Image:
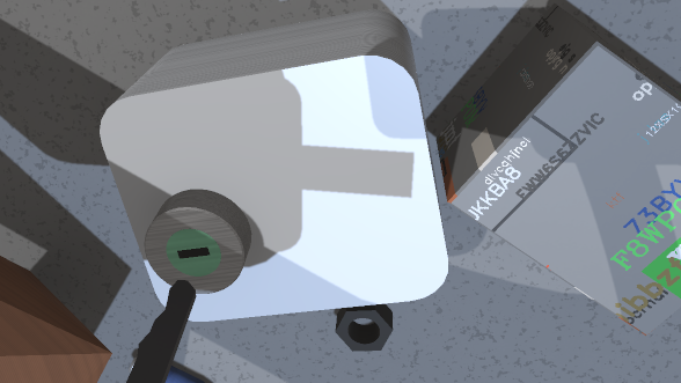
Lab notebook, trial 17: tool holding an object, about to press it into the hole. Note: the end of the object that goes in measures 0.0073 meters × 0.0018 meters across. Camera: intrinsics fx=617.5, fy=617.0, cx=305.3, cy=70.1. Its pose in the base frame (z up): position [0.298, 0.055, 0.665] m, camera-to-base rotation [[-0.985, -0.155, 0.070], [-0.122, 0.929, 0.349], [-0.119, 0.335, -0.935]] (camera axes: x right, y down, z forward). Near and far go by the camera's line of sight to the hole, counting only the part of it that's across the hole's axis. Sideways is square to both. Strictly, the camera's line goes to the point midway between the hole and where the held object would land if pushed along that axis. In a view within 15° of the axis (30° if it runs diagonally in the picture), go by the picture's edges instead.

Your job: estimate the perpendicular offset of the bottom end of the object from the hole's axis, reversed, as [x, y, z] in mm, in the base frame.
[0.8, 0.0, 0.0]
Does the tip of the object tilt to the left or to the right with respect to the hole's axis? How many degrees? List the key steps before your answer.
Tip at (182, 283)
20 mm back along its center line: (154, 352)
If it were straight, that would be at (150, 353)
The difference has a component of 3.7 px to the right
At about 5.3 px/mm, that's 3.7 / 5.3 = 0.7 mm
Its rear end leans asin(0.7 / 20) = 2° that way, so its tip points to the left
Answer: Left, 2°
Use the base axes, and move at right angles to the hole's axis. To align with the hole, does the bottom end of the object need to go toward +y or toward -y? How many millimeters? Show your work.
Move to the right ≈ -0.8 mm, along [-0.96, 0.30, 0.00]
Move away from the viewer ≈ 0.2 mm, along [0.30, 0.96, 0.00]
y: -0.8 × 0.3 + 0.2 × 0.96 = 0.0 mm
Answer: 0.0 mm
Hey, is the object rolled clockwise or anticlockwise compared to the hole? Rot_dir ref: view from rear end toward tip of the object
Clockwise
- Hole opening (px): (193, 252)
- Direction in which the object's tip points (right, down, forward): [0.08, -0.33, 0.94]
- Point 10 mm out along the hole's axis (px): (180, 280)
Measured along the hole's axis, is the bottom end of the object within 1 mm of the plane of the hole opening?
No
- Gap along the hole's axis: 10.8 mm
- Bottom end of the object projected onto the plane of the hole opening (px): (196, 253)
